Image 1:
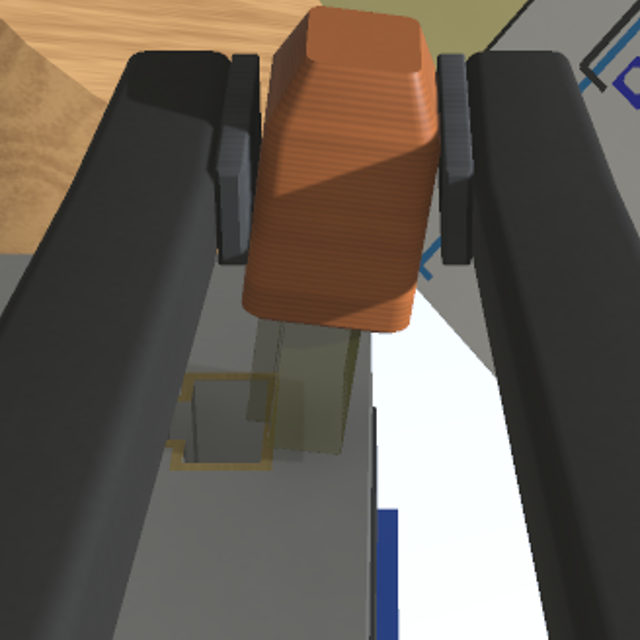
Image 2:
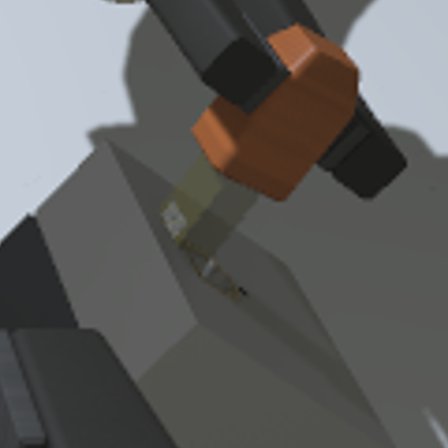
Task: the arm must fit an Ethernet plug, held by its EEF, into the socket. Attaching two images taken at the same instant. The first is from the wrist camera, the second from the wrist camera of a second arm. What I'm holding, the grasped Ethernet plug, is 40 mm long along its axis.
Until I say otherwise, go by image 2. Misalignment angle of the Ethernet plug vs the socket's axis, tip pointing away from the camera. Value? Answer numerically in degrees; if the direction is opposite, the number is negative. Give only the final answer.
4
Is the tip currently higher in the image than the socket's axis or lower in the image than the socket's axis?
Higher
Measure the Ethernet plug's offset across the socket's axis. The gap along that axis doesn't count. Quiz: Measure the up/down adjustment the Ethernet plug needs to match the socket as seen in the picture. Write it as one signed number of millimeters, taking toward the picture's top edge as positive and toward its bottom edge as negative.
-6.7 mm
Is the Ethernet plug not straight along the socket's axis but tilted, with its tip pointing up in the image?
No
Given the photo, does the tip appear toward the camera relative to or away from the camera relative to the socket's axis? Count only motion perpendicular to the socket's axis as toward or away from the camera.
Toward
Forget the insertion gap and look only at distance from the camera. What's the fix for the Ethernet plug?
Move it away from the camera.
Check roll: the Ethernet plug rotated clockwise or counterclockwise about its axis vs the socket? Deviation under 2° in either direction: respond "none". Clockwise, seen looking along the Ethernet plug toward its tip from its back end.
none
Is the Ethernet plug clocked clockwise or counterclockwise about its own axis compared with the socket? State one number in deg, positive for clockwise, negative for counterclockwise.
0
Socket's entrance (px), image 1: (226, 420)
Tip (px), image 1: (306, 411)
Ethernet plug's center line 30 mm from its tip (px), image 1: (349, 135)
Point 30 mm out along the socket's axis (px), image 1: (214, 142)
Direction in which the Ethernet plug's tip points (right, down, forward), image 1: [-0.14, 0.89, 0.43]
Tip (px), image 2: (182, 236)
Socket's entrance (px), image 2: (207, 268)
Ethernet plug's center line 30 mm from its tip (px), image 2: (291, 95)
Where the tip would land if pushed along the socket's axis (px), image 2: (174, 244)
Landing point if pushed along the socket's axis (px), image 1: (306, 426)
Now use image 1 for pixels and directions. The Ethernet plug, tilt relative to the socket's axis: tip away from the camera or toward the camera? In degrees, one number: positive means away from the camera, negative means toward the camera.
1
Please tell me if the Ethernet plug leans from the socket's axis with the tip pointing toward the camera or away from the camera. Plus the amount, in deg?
Away, 1°
